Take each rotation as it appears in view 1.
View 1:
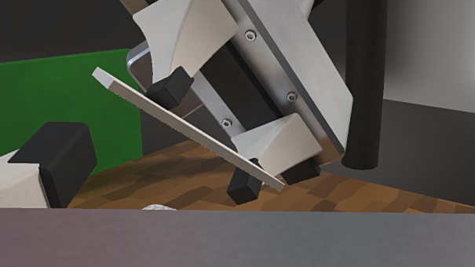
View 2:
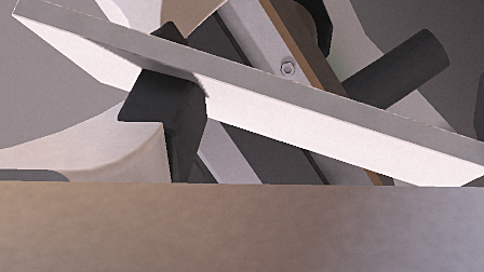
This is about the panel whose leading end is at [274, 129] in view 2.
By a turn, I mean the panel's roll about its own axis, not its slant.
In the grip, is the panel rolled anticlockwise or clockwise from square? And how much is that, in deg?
17 deg anticlockwise
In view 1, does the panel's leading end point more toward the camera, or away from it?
Toward
